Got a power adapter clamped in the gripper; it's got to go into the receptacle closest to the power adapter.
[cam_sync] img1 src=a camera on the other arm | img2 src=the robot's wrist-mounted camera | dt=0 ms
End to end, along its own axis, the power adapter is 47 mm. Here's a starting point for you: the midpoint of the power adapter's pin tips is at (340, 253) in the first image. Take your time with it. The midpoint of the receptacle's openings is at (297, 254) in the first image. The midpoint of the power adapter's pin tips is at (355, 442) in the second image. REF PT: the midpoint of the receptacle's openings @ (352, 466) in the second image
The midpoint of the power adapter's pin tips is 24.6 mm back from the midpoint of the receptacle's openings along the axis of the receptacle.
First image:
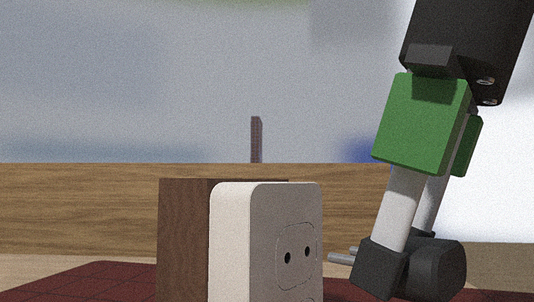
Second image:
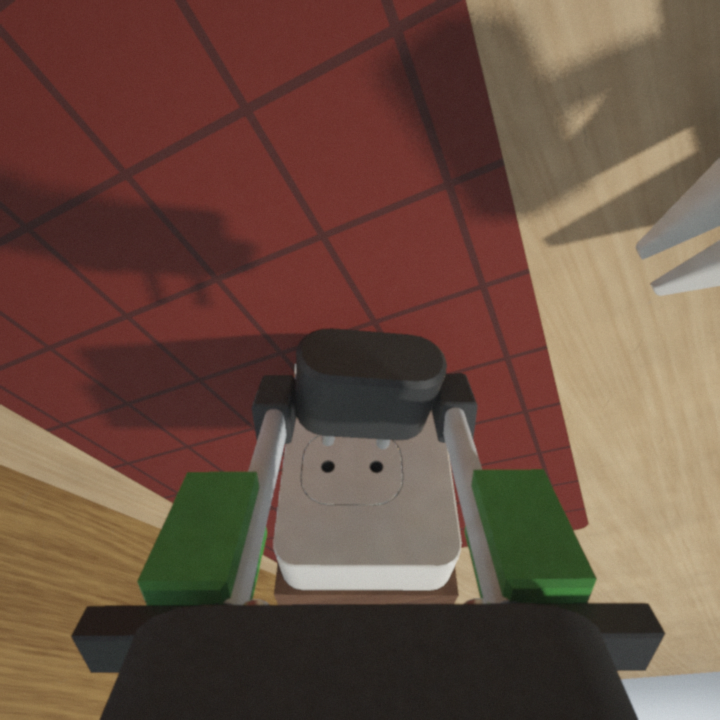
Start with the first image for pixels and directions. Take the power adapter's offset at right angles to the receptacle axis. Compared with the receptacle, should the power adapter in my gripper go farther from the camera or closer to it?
It should go farther from the camera.
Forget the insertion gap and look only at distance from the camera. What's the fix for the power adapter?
Move it away from the camera.
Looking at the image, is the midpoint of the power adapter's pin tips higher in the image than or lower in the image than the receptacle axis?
higher
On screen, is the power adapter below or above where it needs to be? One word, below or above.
above
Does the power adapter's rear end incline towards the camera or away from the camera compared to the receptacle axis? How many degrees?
towards, 6°
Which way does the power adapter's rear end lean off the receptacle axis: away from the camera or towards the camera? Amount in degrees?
towards, 6°
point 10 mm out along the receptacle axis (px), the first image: (314, 257)
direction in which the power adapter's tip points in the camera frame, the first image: [-0.71, 0.08, 0.70]
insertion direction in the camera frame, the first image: [-0.78, 0.04, 0.62]
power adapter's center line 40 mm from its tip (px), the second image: (369, 370)
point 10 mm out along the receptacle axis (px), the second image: (352, 453)
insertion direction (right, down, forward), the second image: [-0.01, 0.67, 0.75]
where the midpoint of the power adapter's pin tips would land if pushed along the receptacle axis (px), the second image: (355, 476)
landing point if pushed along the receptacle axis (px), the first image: (296, 246)
